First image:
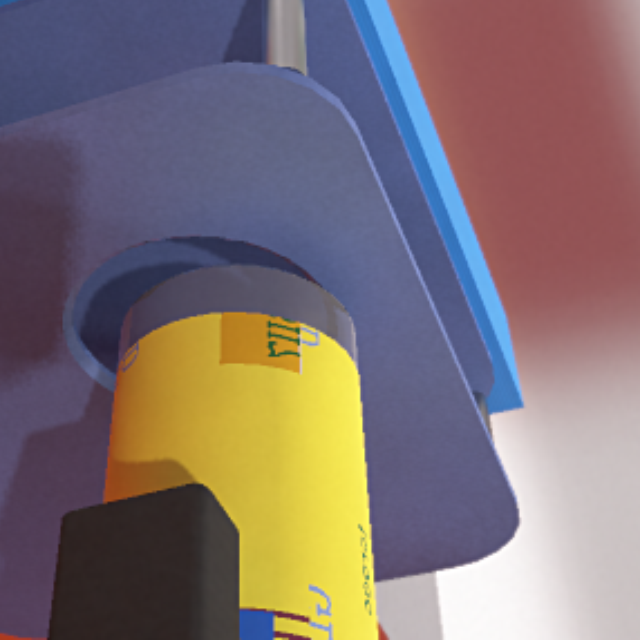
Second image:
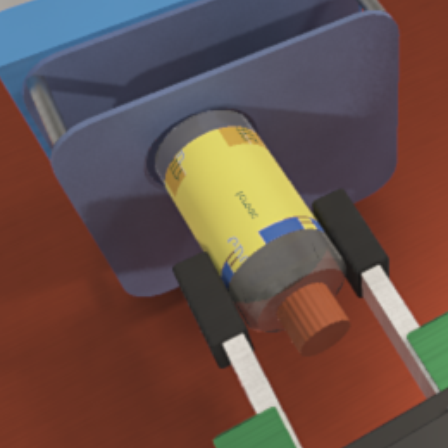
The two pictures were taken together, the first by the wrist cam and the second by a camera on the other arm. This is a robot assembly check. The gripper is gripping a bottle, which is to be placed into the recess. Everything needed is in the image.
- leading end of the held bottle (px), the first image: (238, 328)
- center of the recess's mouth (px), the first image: (200, 331)
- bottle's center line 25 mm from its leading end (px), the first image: (235, 511)
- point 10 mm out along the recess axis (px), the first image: (196, 396)
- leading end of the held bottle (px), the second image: (200, 143)
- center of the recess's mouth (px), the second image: (202, 152)
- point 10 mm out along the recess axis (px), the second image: (216, 176)
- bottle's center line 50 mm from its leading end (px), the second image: (285, 275)
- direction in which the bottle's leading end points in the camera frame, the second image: [-0.55, -0.71, 0.43]
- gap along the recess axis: 0.08 cm
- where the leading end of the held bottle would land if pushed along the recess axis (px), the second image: (199, 141)
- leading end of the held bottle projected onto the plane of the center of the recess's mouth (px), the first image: (238, 322)
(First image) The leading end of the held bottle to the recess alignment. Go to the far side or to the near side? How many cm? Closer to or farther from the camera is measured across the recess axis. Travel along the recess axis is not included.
far side, 0.20 cm
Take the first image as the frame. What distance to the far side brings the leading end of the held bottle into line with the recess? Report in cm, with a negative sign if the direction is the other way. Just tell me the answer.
0.20
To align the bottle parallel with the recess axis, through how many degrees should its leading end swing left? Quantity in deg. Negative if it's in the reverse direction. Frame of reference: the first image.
-0.4
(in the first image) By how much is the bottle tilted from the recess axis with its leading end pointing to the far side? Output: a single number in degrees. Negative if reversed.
-3.1
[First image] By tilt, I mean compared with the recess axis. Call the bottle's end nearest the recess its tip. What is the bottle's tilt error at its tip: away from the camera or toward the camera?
The tip is off by 3.1° toward the camera.
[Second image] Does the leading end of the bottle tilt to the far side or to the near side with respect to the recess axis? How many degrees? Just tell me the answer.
near side, 1.2 degrees
